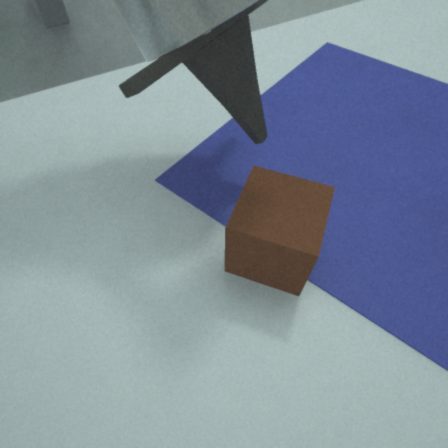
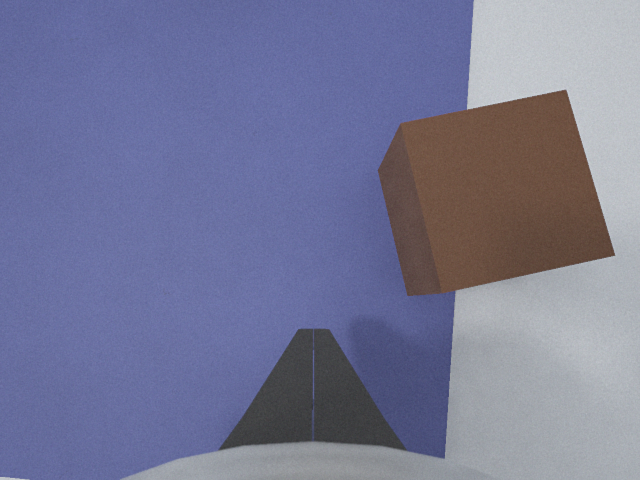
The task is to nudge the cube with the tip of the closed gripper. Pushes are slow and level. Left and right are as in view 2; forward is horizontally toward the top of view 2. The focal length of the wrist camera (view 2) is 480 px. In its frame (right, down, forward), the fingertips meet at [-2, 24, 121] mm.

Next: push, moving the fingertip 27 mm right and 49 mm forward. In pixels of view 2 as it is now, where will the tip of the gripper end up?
[416, 150]

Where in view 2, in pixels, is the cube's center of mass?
[476, 205]

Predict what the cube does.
It slides, and turns clockwise by about 20° (seen from above).

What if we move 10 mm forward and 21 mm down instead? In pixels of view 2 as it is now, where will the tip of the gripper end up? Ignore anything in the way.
[313, 295]
